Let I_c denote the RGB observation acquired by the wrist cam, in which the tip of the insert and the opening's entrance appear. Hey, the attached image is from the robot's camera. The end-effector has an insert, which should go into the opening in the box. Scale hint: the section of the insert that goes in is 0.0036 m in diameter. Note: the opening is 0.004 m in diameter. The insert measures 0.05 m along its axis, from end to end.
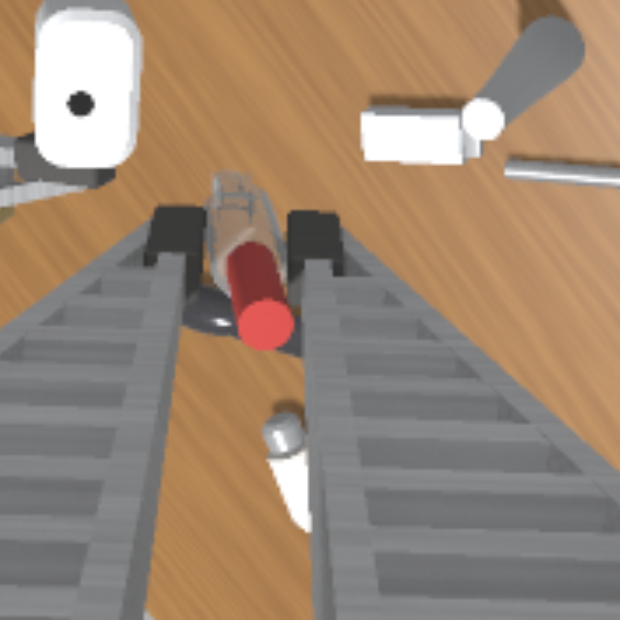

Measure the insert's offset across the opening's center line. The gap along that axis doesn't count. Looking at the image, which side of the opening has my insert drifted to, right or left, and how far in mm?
Right, 17.7 mm
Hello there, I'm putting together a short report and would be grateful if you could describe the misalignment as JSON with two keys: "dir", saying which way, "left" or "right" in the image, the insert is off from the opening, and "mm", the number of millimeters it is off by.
{"dir": "right", "mm": 17.7}
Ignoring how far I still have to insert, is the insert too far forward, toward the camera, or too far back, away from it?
It's too far back.
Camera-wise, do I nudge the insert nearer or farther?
nearer
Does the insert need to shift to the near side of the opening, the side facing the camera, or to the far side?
near
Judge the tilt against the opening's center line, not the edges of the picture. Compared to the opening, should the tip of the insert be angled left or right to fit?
Left.
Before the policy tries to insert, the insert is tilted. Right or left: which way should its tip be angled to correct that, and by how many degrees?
Left, 4 degrees
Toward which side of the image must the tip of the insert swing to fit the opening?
Left
